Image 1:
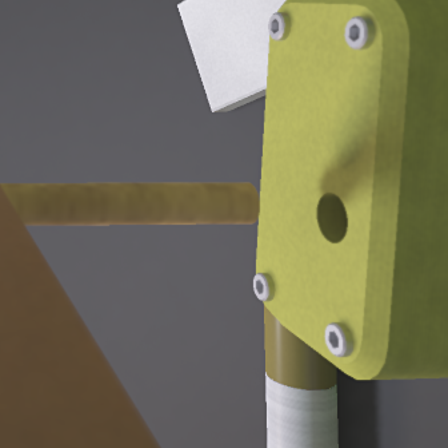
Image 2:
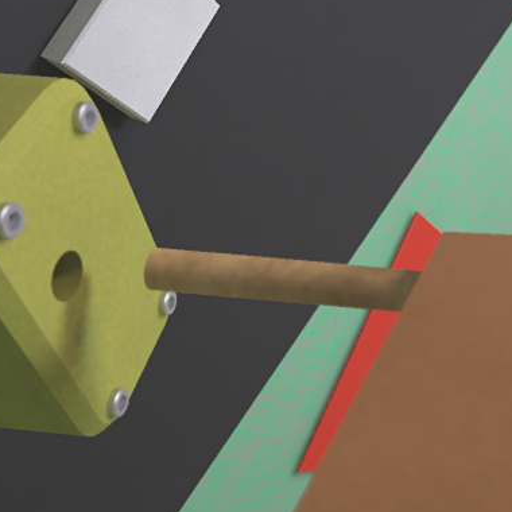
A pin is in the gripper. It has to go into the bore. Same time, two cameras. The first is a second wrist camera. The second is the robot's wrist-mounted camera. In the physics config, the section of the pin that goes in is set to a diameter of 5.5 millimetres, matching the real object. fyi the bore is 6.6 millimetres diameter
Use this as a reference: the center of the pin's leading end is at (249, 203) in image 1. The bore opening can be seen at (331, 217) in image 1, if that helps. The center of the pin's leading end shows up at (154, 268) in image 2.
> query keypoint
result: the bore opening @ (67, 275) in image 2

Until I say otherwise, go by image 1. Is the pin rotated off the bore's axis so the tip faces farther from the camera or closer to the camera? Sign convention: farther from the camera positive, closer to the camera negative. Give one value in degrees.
0
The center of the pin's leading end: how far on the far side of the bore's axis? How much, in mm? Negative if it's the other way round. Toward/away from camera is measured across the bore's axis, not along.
2.7
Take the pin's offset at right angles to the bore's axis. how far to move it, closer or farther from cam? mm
closer, 2.7 mm
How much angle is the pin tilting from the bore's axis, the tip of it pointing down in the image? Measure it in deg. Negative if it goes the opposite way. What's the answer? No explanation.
0
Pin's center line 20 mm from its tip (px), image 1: (105, 203)
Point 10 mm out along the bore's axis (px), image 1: (260, 218)
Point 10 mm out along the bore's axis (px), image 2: (142, 282)
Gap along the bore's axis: 9.8 mm
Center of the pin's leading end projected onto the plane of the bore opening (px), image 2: (82, 262)
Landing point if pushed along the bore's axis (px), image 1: (317, 202)
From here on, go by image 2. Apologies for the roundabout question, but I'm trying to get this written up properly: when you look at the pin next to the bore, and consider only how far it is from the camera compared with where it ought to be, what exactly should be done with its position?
Move it closer to the camera
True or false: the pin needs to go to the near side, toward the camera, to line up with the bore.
True
